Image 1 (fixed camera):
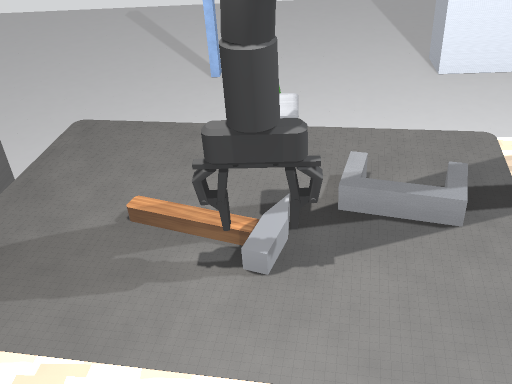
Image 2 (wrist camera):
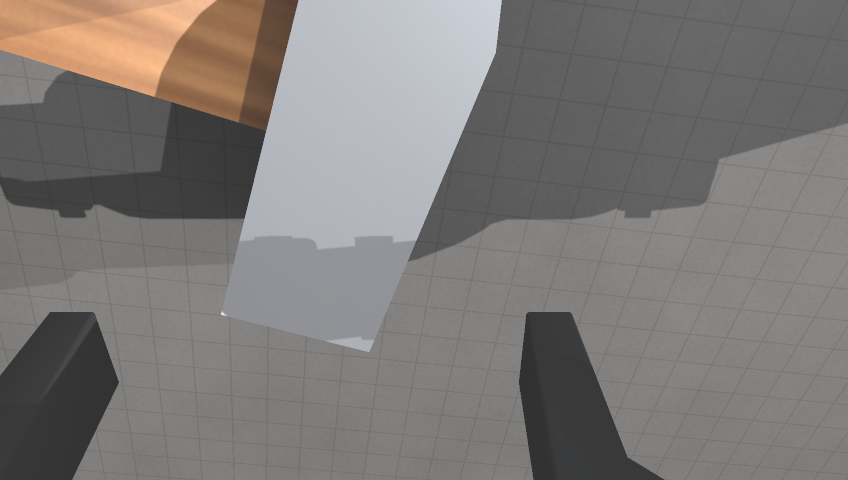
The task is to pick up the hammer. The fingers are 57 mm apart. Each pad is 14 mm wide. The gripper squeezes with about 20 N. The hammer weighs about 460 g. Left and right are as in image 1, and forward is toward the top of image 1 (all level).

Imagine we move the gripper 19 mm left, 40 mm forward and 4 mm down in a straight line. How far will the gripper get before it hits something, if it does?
All the way
